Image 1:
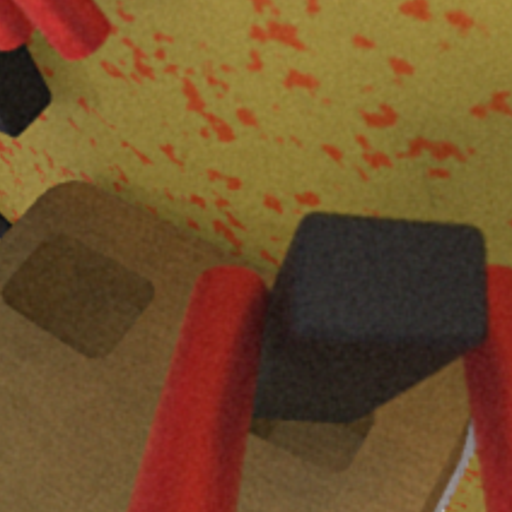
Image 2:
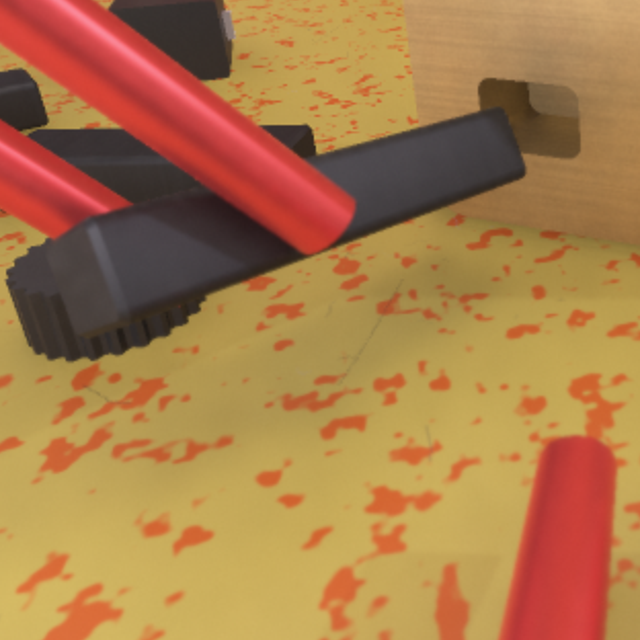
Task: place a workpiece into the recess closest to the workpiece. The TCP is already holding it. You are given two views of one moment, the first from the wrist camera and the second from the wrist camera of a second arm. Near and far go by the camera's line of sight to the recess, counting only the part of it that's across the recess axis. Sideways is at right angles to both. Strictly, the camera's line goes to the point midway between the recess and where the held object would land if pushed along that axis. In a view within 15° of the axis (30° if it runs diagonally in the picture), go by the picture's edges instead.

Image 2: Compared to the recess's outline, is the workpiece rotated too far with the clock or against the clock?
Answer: against

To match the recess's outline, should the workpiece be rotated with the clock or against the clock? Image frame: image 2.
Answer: with

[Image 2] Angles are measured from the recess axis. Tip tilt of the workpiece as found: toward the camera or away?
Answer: As found, the tip is tilted 11° toward the camera.

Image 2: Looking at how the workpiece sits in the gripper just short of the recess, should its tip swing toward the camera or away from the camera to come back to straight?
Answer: Its tip should swing 11° away from the camera.

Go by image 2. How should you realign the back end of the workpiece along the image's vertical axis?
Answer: Tilt it down

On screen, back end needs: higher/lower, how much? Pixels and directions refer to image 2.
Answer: Lower, 16°
